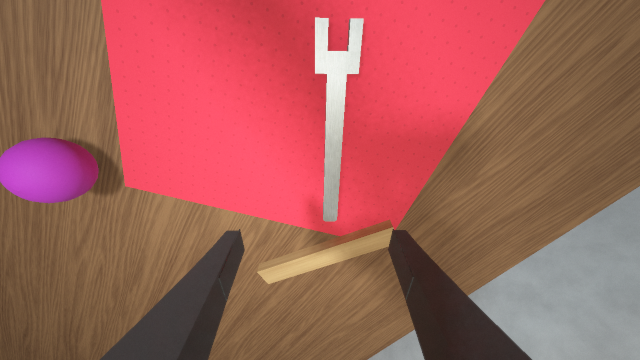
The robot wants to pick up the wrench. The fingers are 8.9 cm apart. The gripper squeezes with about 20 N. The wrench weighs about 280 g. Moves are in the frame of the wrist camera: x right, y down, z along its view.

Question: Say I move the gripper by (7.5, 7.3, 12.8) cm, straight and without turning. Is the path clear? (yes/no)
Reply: yes
